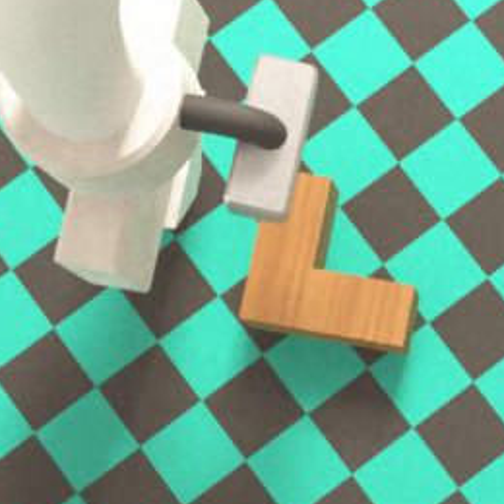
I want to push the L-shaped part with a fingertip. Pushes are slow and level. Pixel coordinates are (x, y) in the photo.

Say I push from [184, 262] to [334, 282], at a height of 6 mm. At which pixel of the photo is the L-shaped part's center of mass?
[318, 276]

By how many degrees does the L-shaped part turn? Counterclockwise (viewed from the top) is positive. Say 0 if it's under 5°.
0
